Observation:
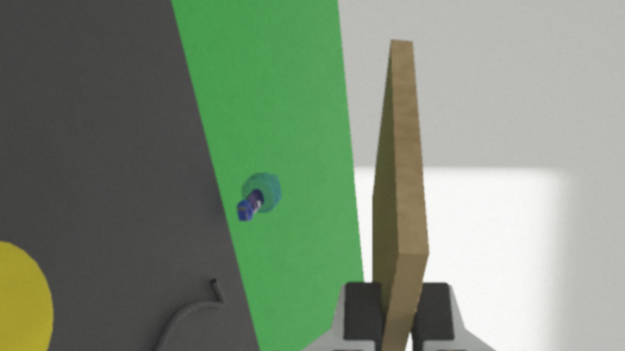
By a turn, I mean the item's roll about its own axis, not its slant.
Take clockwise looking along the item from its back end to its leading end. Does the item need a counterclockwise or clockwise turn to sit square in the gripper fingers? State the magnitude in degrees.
counterclockwise, 5°

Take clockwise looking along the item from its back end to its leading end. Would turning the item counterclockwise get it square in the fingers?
yes

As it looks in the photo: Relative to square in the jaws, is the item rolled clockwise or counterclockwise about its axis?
clockwise

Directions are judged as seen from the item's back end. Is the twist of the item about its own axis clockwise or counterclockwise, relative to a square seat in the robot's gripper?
clockwise
